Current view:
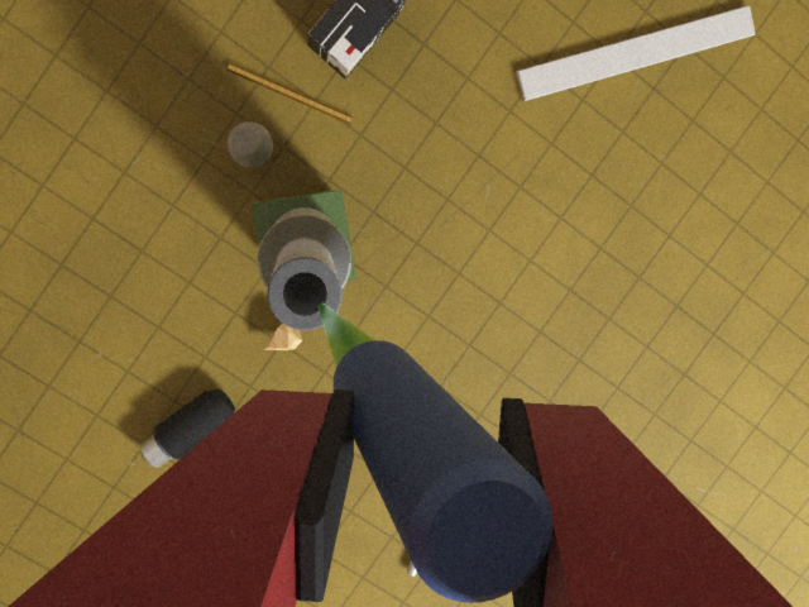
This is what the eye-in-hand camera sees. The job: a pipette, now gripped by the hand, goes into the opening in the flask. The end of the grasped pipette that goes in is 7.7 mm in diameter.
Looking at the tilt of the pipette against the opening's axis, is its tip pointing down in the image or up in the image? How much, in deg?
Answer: 1° up
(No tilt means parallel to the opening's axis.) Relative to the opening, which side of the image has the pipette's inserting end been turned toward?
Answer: Left
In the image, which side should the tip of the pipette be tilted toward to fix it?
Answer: Right
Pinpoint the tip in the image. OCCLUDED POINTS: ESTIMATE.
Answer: (322, 306)
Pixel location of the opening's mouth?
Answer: (305, 294)
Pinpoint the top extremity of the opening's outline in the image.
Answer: (304, 272)
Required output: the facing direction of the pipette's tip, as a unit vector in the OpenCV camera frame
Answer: [-0.21, -0.15, 0.97]
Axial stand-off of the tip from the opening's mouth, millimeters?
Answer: Can't tell exactly when looking along the axis: roughly 2 to 20 mm. A side view would settle it.
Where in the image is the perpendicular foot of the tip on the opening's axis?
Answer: (305, 306)
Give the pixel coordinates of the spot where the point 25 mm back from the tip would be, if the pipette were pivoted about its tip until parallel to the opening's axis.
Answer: (325, 331)
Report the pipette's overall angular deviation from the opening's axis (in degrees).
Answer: 5
